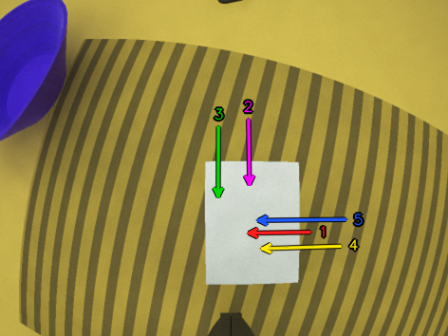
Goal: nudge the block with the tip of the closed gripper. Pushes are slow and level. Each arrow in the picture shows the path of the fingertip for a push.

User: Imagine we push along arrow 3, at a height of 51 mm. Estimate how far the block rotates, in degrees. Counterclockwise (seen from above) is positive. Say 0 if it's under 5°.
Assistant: 11
